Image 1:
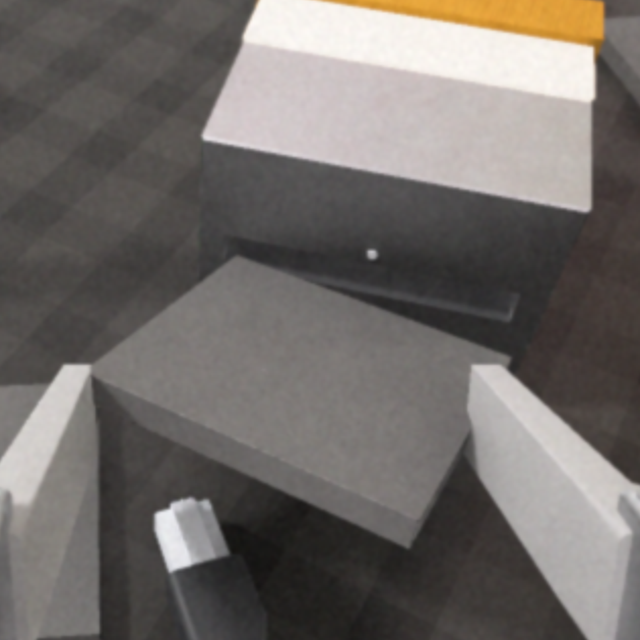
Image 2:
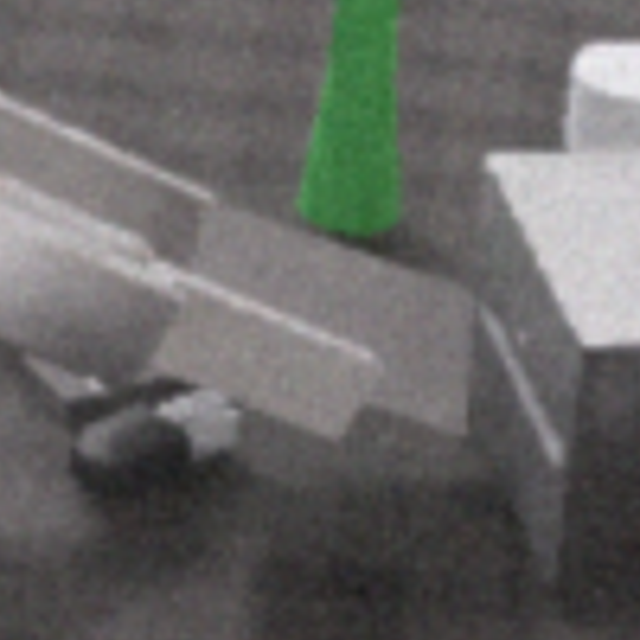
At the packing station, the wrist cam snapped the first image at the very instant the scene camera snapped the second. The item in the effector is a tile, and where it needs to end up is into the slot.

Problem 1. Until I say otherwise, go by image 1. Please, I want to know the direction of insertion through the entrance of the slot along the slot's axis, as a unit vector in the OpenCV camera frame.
[0.24, -0.75, 0.61]
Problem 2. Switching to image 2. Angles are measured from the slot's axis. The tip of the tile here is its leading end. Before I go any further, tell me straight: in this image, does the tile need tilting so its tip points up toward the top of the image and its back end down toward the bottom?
Yes
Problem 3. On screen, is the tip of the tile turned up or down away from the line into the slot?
down
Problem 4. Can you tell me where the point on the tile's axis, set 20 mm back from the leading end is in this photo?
[371, 342]
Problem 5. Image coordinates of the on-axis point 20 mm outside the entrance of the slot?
[422, 370]
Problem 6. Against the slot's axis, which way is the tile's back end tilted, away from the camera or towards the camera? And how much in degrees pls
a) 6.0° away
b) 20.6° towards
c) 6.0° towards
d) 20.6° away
a
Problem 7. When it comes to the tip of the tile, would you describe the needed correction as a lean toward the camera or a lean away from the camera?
Away
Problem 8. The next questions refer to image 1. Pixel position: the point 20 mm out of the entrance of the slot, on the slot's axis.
[352, 341]
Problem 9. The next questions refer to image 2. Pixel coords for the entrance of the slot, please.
[518, 366]
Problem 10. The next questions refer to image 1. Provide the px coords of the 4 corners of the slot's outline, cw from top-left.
[224, 234], [520, 294], [509, 322], [222, 263]
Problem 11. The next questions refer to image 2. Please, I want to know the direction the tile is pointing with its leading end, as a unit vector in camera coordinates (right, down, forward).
[0.92, 0.31, 0.22]
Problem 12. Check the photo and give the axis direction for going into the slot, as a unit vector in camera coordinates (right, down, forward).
[0.95, -0.06, 0.32]
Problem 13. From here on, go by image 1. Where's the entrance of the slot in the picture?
[366, 278]
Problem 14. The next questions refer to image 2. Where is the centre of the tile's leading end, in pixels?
[465, 374]
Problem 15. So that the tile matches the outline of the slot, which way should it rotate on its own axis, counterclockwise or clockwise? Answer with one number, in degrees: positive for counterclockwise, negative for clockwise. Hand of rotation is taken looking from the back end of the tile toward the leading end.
-0.8
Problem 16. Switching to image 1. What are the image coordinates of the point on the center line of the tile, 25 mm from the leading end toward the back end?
[317, 367]
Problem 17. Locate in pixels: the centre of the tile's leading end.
[364, 316]
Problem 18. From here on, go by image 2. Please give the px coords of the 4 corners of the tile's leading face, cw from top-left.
[474, 291], [466, 436], [455, 463], [463, 317]
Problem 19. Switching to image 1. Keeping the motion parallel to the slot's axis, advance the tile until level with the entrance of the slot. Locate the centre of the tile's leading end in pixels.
[371, 281]
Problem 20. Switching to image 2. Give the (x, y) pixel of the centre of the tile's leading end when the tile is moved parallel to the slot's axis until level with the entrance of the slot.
[519, 372]
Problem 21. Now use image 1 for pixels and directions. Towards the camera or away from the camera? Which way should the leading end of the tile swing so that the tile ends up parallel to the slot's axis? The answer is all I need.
Towards
